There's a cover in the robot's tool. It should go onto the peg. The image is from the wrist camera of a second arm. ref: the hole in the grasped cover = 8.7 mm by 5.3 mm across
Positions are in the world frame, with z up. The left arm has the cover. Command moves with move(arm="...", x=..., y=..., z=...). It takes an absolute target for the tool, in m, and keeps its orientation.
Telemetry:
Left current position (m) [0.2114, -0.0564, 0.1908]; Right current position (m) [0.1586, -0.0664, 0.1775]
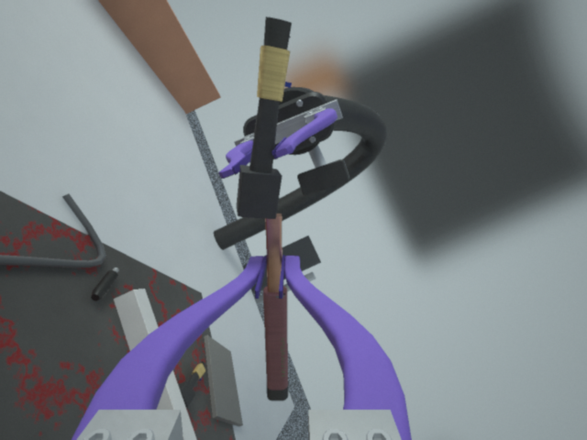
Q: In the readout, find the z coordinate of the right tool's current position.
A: 0.1775
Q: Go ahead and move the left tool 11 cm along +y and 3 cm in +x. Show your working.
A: Now at [0.2114, -0.0564, 0.1908]
Move by [0.0300, 0.1100, 0.0000]
x: 0.2114 + 0.0300 = 0.2414
y: -0.0564 + 0.1100 = 0.0536
z: 0.1908 + 0.0000 = 0.1908
Answer: move(arm="left", x=0.2414, y=0.0536, z=0.1908)
